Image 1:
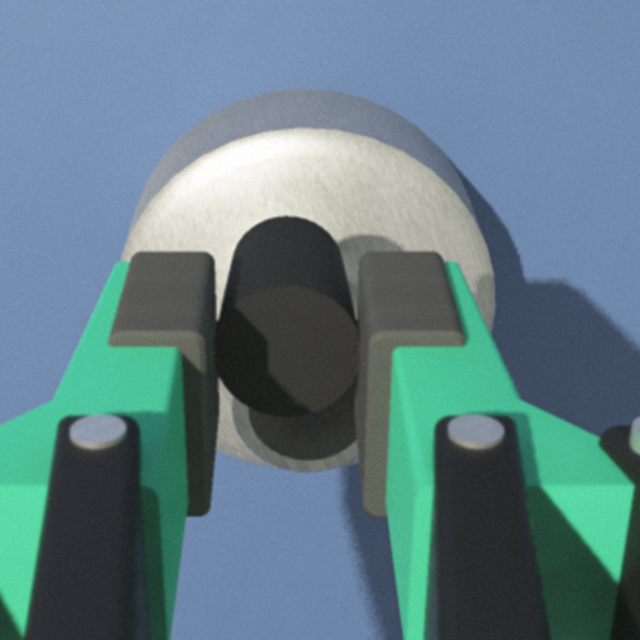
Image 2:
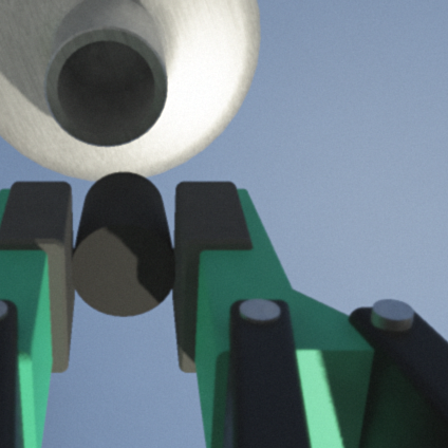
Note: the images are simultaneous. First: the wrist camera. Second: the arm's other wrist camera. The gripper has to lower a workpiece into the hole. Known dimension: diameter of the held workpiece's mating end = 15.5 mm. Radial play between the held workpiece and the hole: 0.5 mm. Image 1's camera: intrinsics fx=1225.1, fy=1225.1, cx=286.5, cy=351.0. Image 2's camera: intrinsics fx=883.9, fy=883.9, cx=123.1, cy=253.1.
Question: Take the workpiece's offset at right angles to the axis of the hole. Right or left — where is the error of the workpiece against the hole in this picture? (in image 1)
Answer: Left

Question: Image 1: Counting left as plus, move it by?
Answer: -2 mm

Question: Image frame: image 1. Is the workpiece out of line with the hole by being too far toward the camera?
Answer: Yes

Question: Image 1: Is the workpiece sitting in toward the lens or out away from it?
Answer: in
